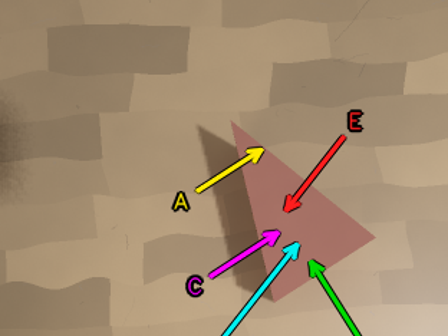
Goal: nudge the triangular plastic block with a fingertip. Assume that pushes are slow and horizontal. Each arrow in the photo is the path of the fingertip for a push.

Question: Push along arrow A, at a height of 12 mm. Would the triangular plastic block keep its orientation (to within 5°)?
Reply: No.
